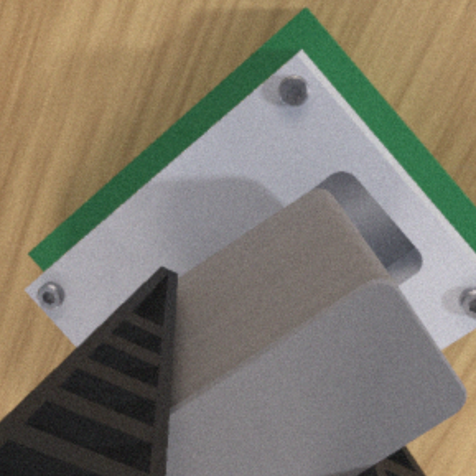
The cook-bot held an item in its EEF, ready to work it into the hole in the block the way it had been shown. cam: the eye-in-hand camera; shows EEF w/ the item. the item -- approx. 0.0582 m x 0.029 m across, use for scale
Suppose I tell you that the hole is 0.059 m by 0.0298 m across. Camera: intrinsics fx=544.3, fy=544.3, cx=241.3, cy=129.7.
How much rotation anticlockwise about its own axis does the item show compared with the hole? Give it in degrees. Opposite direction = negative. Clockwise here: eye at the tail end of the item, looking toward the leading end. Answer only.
-8
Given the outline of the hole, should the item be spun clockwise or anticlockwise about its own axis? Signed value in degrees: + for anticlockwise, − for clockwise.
8
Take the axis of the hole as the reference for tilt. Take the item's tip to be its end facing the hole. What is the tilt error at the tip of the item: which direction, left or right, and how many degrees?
Left, 16°
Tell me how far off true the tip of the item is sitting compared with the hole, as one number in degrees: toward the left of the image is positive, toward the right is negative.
16°
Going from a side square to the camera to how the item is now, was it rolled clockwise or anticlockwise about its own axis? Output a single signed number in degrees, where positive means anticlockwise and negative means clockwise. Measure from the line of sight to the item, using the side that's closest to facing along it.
24
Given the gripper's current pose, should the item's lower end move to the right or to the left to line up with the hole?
Right
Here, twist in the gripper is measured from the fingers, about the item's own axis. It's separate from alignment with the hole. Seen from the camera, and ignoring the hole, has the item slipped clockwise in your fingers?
Yes
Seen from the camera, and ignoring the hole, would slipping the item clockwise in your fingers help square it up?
No
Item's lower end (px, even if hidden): (245, 305)
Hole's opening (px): (286, 287)
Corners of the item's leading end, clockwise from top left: (99, 331), (322, 184), (386, 279), (175, 415)
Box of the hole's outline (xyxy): [157, 164, 430, 396]
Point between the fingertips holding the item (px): (243, 333)
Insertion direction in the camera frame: [0.16, -0.20, 0.97]
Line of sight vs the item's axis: 33°
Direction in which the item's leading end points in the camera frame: [-0.10, -0.25, 0.96]
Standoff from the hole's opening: 10.7 mm
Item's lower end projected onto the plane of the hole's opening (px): (252, 282)
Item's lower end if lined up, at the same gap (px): (282, 311)
